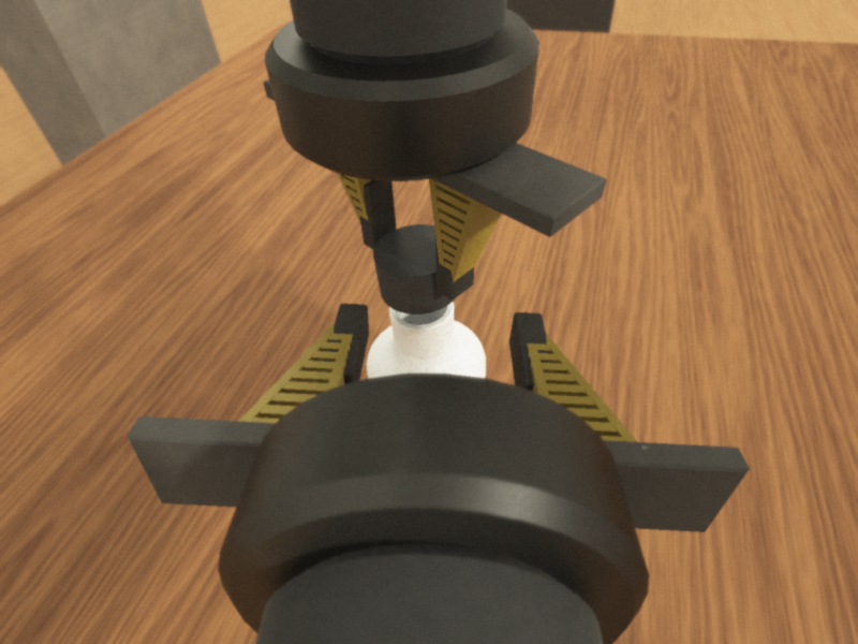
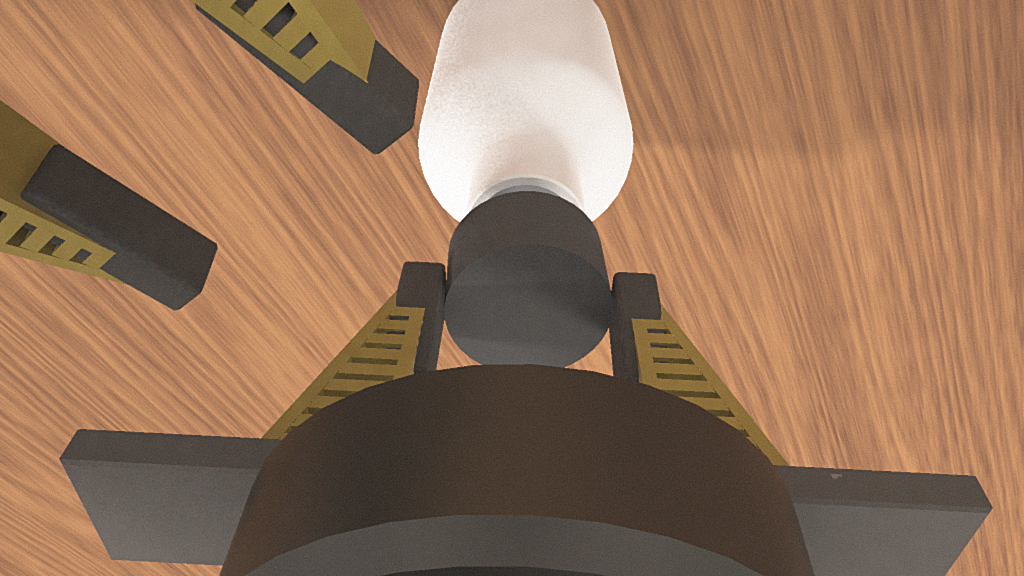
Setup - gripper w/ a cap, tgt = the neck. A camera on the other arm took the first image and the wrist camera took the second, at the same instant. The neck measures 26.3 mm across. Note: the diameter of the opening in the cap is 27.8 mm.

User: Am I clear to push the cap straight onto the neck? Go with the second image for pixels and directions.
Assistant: Not yet. Tilt the cap's tail end 2.1° left, pivoting on its leading end. Then guide it straight on.
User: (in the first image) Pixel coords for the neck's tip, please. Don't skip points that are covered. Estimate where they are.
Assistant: (421, 305)
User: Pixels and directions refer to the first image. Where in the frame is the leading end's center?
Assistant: (420, 287)
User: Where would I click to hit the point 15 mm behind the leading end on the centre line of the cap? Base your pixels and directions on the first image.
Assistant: (416, 256)
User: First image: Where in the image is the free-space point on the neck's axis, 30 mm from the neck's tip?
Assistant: (416, 246)
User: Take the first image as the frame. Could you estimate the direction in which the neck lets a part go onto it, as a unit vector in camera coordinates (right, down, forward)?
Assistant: [0.05, 0.70, 0.72]
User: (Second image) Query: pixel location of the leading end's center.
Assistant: (525, 256)
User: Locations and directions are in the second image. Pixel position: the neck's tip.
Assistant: (525, 228)
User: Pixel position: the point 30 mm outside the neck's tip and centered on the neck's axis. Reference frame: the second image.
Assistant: (525, 317)
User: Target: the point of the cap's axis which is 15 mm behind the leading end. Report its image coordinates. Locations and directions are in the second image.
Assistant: (528, 302)
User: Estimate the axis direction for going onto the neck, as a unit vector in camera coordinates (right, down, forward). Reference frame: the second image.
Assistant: [0.01, -0.62, 0.79]
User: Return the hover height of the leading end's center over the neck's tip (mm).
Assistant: 10.1 mm
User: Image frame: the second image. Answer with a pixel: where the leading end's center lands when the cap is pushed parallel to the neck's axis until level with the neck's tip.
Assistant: (525, 229)
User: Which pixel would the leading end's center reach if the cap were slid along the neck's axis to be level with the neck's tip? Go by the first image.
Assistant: (422, 305)
